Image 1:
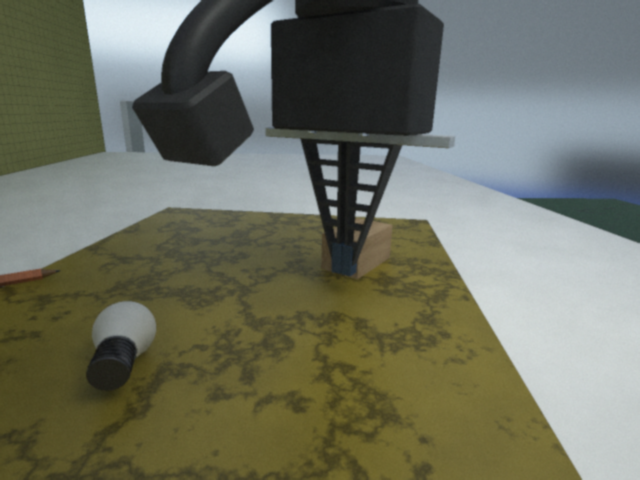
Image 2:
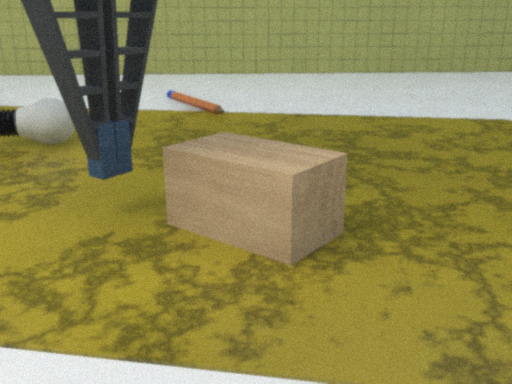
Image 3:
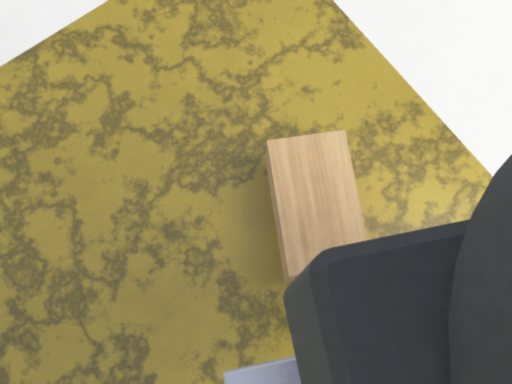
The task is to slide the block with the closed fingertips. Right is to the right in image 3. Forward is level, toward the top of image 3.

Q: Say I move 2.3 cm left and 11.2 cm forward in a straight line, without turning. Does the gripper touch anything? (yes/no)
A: yes
